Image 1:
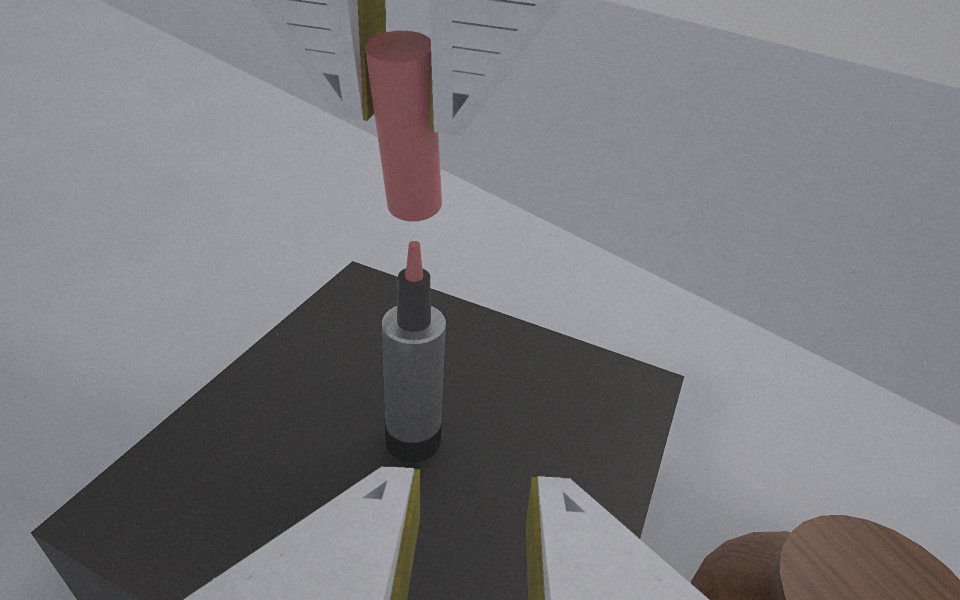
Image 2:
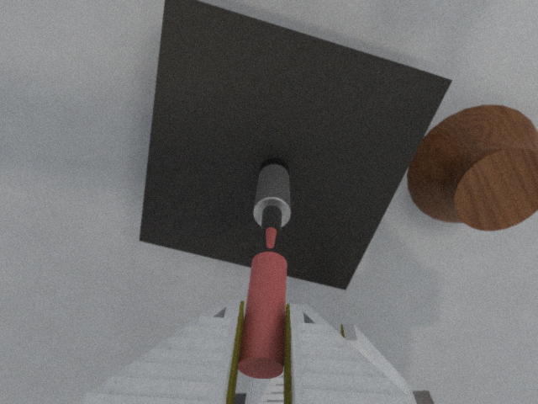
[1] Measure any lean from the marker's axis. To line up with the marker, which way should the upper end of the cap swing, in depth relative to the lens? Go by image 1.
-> Away from the lens
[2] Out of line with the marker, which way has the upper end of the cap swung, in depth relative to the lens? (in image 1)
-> Toward the lens
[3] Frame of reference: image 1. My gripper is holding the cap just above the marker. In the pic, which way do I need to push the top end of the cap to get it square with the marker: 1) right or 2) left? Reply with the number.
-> 1
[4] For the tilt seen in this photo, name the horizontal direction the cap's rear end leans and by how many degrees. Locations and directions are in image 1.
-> Left, 4.6°
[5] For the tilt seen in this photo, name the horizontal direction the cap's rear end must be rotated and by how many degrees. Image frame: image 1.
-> Right, 4.6°
